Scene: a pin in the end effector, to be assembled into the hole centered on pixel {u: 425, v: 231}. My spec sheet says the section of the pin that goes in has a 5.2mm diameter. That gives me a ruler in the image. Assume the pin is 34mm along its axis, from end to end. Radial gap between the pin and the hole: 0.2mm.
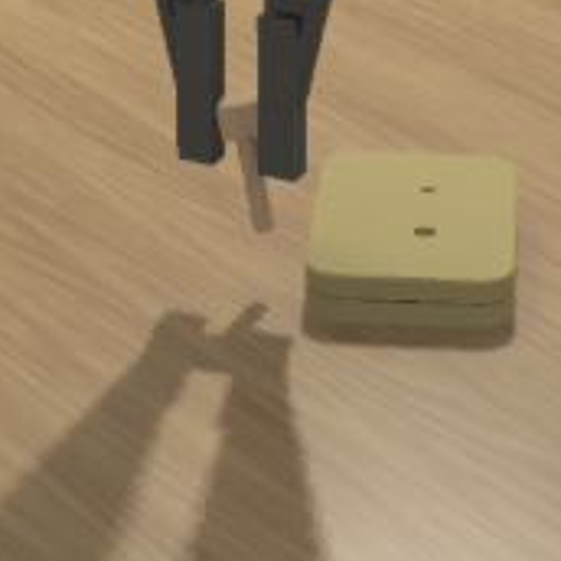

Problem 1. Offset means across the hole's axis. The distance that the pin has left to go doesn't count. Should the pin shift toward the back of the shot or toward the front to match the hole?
Toward the back
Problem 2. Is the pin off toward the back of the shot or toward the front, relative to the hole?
Toward the front
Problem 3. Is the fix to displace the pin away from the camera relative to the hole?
Yes
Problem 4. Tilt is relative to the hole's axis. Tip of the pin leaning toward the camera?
Yes
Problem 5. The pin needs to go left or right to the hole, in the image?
Right
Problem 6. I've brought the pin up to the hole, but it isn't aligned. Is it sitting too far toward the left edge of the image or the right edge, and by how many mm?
The left edge, 40 mm
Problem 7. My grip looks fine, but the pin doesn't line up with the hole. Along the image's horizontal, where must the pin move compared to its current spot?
To the right of it.
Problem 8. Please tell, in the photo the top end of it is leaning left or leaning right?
left
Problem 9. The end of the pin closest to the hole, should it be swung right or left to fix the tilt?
It should be swung left.
